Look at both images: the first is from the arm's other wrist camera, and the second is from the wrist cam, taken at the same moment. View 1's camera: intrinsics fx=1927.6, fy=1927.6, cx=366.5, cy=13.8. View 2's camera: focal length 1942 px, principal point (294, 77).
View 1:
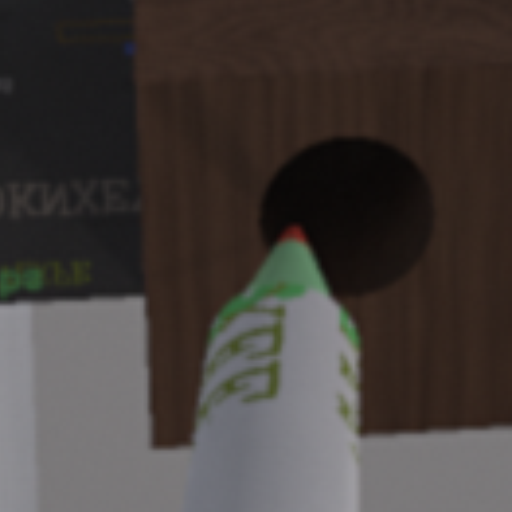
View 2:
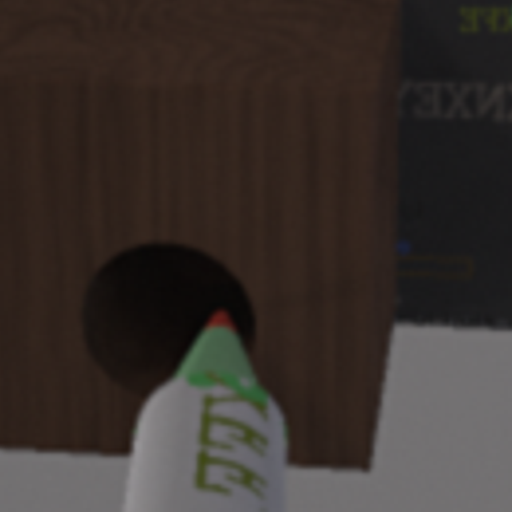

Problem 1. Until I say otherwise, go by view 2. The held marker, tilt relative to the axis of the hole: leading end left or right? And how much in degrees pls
6 deg left
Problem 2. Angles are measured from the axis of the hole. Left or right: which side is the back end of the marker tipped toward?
Right
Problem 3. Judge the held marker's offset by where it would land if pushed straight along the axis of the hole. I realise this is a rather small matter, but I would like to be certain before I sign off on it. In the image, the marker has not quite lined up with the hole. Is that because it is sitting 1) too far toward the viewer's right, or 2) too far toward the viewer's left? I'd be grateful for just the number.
1
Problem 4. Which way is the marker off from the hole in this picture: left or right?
right
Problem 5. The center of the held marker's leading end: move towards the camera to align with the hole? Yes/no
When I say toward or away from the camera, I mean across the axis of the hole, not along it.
no
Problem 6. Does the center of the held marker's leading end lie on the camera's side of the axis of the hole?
yes
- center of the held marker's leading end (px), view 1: (293, 232)
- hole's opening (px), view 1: (347, 218)
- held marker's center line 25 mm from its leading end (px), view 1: (285, 325)
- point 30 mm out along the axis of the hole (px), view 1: (376, 330)
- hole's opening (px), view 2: (168, 324)
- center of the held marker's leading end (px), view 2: (221, 317)
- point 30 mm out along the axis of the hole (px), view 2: (120, 439)
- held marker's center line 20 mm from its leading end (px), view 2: (215, 392)
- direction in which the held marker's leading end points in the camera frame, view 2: [0.00, -0.32, 0.95]
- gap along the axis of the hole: 0.02 cm
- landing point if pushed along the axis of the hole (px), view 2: (221, 316)
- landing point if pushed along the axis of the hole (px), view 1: (293, 231)
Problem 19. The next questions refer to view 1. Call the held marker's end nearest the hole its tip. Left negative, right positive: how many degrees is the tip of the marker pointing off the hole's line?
7°
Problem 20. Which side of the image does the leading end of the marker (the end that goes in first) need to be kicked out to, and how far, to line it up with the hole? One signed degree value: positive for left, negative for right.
7°
